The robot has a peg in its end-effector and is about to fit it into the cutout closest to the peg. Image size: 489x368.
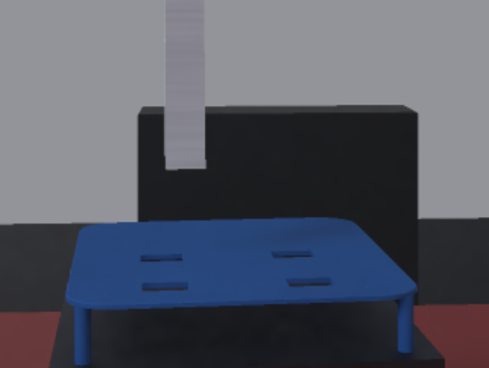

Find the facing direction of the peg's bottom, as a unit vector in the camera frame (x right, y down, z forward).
[0.01, 1.00, -0.01]

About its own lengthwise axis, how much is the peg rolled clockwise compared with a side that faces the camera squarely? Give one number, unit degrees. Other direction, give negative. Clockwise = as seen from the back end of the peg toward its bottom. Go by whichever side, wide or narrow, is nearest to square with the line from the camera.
-3

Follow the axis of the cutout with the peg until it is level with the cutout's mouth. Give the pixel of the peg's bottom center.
[185, 260]

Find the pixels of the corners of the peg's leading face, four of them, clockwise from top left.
[165, 166], [203, 165], [205, 168], [166, 169]

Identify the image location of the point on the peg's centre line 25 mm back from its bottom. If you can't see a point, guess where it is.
[184, 95]

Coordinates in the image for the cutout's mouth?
[161, 257]

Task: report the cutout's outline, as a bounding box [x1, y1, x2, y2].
[140, 254, 183, 261]

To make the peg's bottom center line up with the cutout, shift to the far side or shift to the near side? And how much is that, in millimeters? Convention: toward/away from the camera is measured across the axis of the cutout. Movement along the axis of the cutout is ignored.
Unclear from this view: probably between 4.0 mm to the near side and 7.0 mm to the far side. I'd look again from closer, or from another side.

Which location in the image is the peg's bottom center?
[185, 167]

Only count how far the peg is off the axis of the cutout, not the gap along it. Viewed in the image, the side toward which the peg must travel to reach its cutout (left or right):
Left

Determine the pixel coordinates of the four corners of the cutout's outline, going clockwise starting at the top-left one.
[140, 255], [182, 254], [183, 260], [140, 261]

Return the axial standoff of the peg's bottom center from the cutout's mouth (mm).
32.3

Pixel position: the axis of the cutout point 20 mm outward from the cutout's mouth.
[161, 200]

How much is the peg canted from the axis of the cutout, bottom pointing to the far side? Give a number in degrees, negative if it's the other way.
-2
